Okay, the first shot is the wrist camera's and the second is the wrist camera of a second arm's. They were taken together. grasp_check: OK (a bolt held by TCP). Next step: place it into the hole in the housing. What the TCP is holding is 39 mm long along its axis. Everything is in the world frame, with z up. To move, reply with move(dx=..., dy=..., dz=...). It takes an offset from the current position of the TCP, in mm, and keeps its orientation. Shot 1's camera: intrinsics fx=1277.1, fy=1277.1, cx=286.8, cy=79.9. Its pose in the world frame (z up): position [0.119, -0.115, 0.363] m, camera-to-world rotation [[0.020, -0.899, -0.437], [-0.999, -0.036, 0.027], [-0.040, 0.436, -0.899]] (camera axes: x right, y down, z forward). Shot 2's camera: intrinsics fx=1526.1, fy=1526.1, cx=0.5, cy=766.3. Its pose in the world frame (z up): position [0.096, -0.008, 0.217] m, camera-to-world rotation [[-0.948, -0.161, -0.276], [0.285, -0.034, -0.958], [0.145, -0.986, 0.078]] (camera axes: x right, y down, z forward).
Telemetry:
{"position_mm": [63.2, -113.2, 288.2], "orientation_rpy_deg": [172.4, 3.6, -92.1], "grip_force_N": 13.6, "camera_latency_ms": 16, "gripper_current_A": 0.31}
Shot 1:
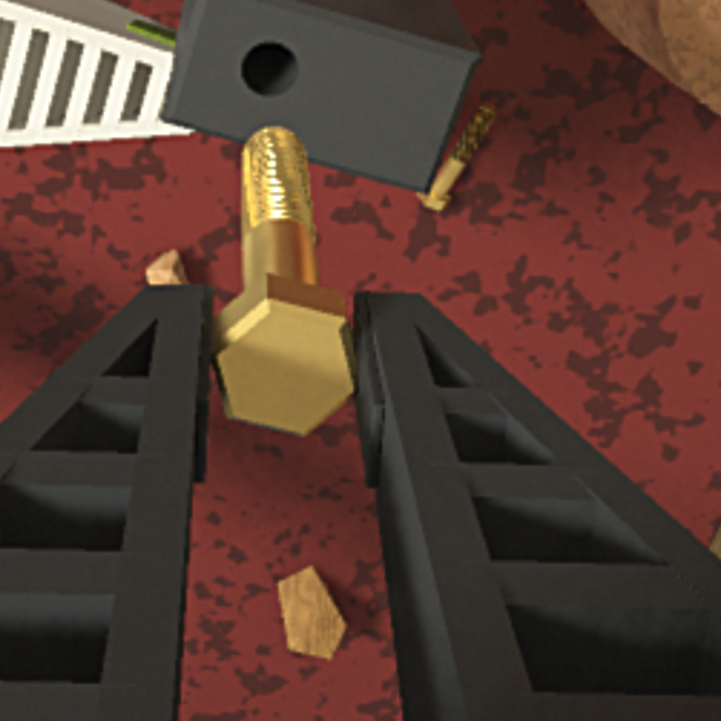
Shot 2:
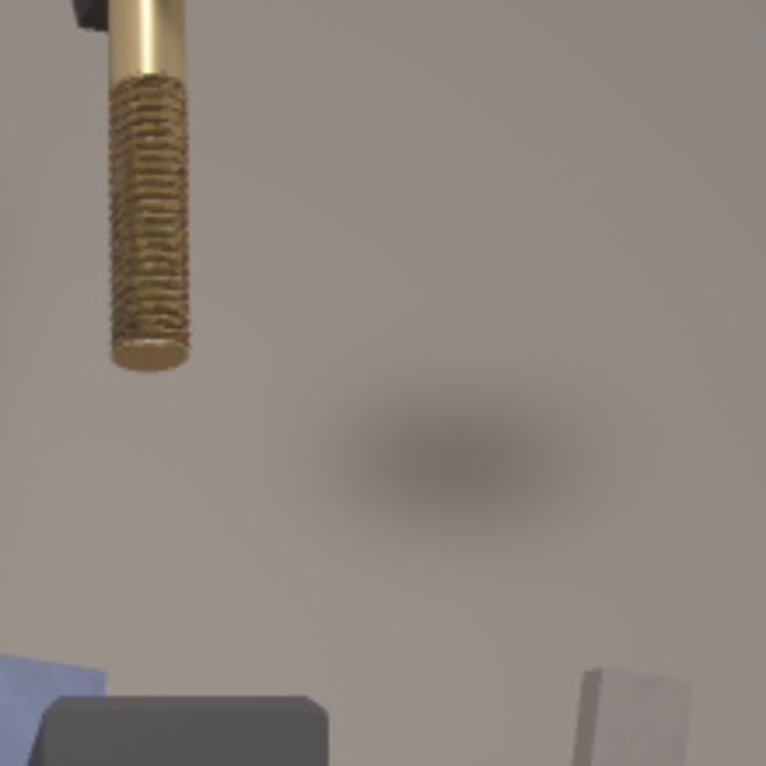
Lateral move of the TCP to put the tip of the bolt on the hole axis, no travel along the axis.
move(dx=0.0, dy=0.0, dz=0.0)
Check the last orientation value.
[172.4, 3.6, -92.1]
